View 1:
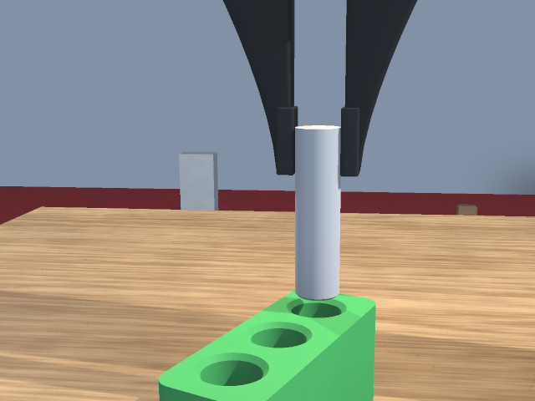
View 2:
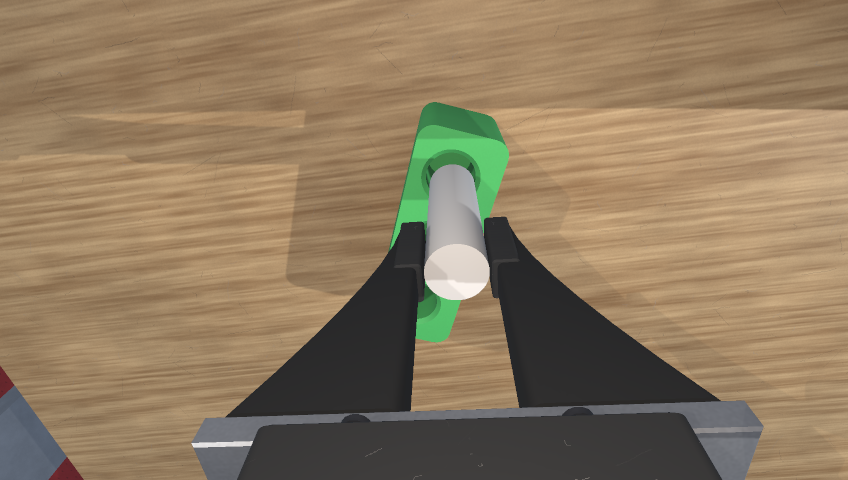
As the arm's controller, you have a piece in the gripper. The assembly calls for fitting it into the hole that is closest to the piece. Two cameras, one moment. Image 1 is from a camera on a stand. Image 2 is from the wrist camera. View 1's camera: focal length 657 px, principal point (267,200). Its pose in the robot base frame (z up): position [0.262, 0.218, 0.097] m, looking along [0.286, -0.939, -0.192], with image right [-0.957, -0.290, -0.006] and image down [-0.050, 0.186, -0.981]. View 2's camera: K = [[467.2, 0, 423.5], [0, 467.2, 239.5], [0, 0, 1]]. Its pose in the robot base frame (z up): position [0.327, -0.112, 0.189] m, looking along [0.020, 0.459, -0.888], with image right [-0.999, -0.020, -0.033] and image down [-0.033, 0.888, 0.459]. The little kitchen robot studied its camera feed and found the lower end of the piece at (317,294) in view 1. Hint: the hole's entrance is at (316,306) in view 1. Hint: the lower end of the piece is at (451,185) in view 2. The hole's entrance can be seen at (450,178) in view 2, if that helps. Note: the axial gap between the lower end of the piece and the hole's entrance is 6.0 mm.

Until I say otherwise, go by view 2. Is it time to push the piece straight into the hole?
Yes. It's lined up and straight, so push it straight in.
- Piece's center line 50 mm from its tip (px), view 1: (317,177)
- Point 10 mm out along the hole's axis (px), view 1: (316,284)
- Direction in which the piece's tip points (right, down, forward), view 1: [0.01, 0.98, 0.19]
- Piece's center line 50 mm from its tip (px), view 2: (454,239)
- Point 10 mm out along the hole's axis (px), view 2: (451,186)
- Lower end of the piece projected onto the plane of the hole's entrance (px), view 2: (451,180)
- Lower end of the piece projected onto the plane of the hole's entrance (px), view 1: (316,307)
